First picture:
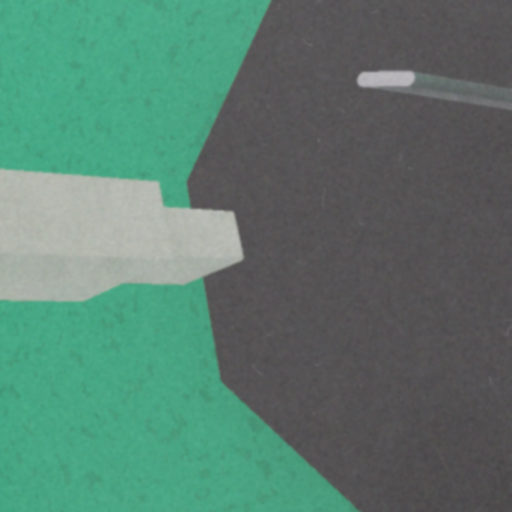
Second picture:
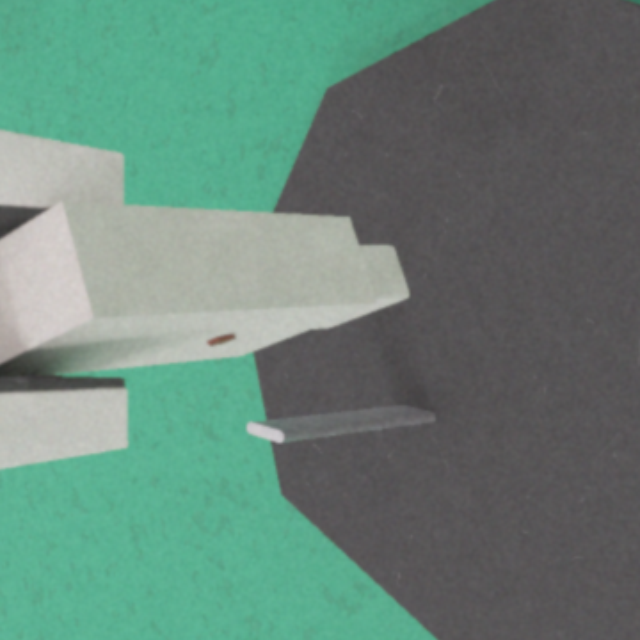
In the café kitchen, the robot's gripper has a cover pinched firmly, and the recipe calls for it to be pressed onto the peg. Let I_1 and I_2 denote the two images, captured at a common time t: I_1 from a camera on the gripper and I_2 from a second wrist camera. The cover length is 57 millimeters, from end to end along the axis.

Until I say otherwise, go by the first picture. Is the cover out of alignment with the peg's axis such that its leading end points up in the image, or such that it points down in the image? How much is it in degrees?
0.4° down

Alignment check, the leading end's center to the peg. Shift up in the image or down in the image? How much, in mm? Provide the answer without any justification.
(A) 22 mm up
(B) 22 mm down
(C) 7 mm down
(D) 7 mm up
A

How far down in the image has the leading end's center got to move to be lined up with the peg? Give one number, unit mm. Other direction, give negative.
-22

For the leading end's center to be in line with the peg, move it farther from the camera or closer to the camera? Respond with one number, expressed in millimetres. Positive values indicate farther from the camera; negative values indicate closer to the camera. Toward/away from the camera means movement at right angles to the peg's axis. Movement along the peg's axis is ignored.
-17

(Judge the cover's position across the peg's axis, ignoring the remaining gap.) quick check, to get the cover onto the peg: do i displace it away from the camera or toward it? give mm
toward the camera, 17 mm

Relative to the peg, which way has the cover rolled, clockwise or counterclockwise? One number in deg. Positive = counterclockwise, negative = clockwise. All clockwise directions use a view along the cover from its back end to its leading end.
27.1

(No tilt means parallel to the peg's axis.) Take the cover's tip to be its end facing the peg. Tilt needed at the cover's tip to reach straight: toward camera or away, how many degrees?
Away, 5.8°

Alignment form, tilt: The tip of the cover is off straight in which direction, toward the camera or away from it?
The tip is off straight by 5.8° toward the camera.

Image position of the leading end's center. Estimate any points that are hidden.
(208, 249)

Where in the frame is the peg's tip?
(385, 78)

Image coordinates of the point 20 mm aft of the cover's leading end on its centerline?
(81, 243)

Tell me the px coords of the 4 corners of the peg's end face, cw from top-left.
(359, 72), (415, 71), (412, 85), (357, 86)

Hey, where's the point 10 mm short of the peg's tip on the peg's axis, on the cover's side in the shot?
(328, 69)

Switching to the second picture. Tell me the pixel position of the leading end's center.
(360, 287)

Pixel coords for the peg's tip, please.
(265, 432)

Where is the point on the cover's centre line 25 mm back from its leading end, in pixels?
(235, 291)

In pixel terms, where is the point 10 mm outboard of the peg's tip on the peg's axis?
(215, 438)

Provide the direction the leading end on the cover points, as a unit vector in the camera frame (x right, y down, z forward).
[0.73, -0.05, 0.68]

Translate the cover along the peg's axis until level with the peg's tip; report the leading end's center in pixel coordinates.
(388, 287)

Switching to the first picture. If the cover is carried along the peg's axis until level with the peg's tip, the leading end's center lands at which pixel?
(237, 249)
